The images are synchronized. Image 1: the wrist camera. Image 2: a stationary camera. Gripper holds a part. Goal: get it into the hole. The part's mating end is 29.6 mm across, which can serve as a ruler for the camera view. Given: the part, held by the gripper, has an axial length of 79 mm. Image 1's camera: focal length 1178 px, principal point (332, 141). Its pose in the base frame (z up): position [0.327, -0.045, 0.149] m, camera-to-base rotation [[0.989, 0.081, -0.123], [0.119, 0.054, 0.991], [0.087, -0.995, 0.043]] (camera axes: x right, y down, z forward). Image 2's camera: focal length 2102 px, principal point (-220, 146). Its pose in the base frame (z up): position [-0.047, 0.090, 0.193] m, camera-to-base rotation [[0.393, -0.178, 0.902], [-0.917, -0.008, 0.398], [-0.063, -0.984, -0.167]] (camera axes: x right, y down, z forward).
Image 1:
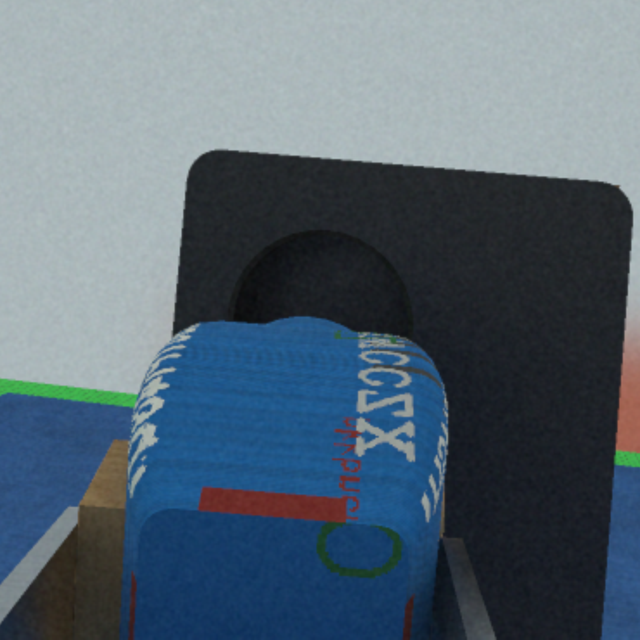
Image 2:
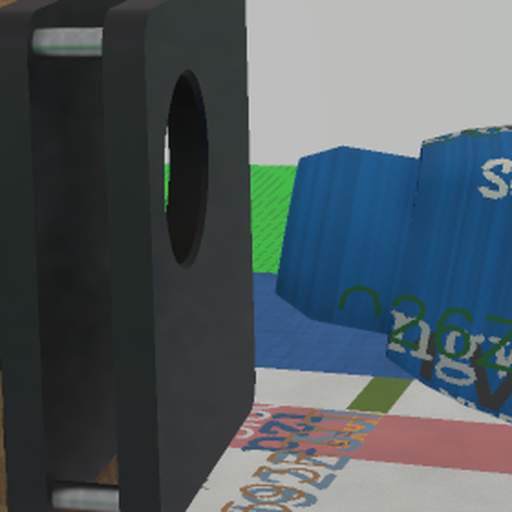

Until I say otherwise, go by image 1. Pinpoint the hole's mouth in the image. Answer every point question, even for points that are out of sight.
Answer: (319, 323)
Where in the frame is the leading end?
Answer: (305, 391)
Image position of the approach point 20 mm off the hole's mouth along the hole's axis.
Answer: (303, 336)
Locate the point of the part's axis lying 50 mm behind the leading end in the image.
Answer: (285, 531)
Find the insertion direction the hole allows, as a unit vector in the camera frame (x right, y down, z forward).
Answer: [0.12, 0.05, 0.99]
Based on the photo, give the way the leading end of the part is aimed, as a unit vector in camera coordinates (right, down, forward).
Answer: [0.03, -0.14, 0.99]
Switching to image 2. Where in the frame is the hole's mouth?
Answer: (187, 169)
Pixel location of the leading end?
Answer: (287, 225)
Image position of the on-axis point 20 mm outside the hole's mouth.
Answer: (307, 171)
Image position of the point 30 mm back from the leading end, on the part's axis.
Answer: (473, 259)
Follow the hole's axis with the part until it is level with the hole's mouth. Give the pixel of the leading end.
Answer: (190, 223)
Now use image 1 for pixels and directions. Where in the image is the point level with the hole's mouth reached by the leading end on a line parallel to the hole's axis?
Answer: (318, 377)
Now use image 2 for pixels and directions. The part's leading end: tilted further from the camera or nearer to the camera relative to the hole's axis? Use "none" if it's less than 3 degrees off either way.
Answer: nearer
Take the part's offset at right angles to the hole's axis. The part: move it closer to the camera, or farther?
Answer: Closer
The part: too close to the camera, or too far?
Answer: Too far
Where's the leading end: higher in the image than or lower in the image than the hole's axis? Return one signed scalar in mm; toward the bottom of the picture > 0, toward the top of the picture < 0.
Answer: 9.2
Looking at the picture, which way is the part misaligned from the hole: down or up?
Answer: Down
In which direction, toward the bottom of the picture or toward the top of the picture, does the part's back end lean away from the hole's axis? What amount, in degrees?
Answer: down, 9 degrees
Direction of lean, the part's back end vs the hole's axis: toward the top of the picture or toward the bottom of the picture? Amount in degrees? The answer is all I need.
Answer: down, 9 degrees
